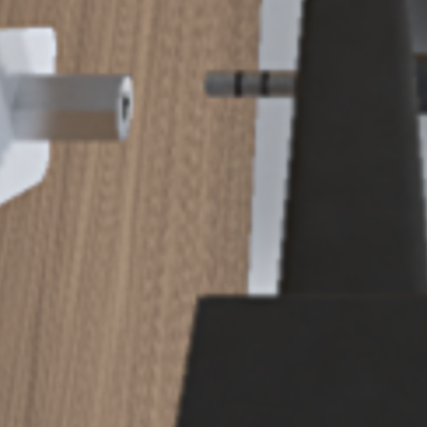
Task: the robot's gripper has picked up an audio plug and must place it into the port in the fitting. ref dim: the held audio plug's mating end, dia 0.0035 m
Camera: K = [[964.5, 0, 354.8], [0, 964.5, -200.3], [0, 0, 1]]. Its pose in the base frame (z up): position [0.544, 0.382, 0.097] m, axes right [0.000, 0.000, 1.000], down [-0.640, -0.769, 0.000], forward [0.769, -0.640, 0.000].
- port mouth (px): (125, 106)
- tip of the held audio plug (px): (204, 84)
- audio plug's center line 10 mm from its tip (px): (279, 84)
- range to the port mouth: 14.0 cm
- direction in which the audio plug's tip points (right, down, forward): [-1.00, 0.00, 0.00]
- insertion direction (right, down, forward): [-1.00, 0.00, 0.00]
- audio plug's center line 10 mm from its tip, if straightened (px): (279, 84)
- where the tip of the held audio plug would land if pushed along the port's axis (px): (124, 84)
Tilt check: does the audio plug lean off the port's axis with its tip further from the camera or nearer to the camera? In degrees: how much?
Unclear from this view: somewhere between 18.0 deg nearer and 14.0 deg further. I'd look again from closer, or from another side.
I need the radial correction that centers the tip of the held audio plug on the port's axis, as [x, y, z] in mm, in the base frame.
[-1.8, -2.4, 0.0]
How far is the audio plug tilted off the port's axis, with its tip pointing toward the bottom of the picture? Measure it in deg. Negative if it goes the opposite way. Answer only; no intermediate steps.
0.0
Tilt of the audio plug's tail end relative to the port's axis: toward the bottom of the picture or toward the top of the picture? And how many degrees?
0.0 deg
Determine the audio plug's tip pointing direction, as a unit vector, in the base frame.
[0.00, 0.00, -1.00]
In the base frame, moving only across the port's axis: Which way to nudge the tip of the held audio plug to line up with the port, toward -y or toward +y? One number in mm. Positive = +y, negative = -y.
-2.4
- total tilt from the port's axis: 0.0 deg
